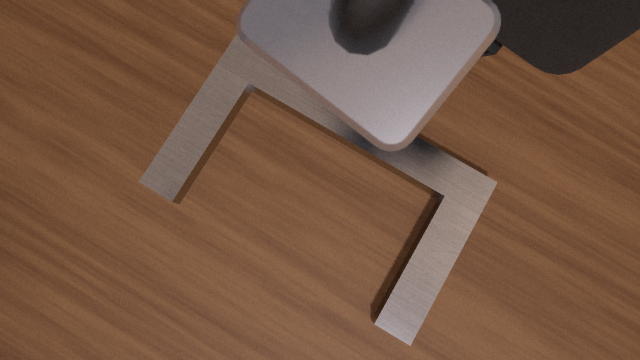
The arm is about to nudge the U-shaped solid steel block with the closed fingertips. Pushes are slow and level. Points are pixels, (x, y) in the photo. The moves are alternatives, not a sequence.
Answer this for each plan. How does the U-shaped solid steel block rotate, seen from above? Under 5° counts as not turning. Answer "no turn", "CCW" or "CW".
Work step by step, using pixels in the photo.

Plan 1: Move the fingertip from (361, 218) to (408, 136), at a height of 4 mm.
Center of mass: (332, 161)
Looking along the push, its line passes 28 mm right of the center of mass.
Pushing on the right turns it counterclockwise.
Answer: CCW

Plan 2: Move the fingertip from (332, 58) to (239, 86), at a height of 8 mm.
Center of mass: (332, 161)
Looking along the push, its line passes 54 mm right of the center of mass.
Pushing on the right turns it counterclockwise.
Answer: CCW
